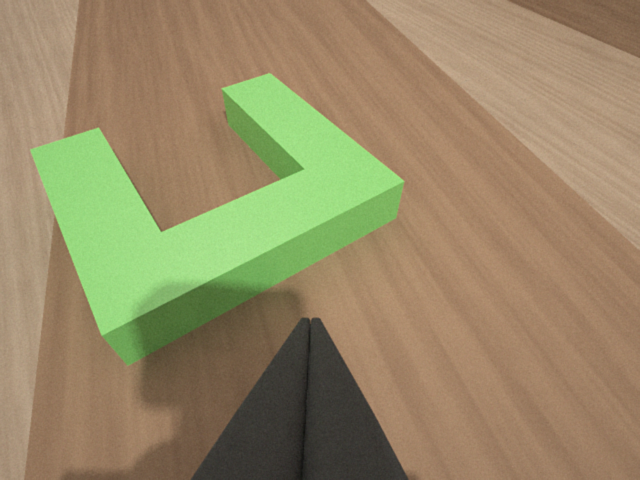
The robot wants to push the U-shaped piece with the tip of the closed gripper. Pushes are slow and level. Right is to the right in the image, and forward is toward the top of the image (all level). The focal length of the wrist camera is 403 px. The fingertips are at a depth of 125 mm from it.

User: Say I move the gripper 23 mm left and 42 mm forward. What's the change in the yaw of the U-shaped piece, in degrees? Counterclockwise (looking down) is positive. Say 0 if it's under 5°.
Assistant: 0
